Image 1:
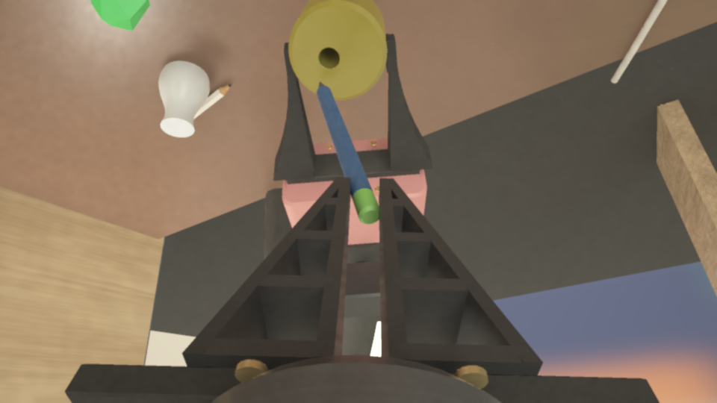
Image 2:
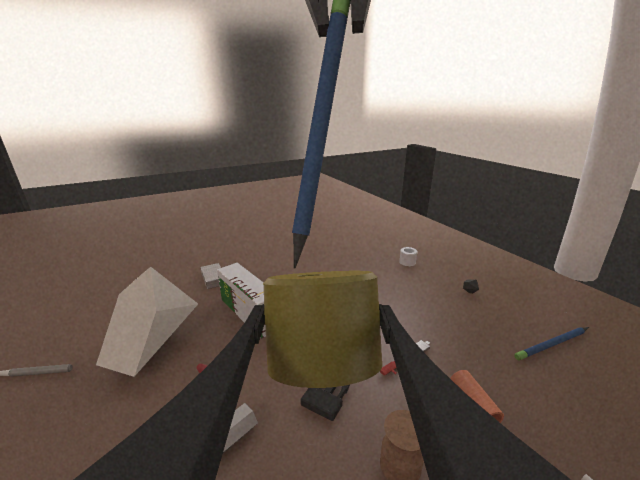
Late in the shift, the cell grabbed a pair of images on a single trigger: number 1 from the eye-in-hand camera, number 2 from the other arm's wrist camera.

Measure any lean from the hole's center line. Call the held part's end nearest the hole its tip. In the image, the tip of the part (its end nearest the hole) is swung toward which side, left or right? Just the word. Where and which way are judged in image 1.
left
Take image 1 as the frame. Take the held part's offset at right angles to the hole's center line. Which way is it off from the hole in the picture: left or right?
Left
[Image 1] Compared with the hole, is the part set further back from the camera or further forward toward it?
Further back
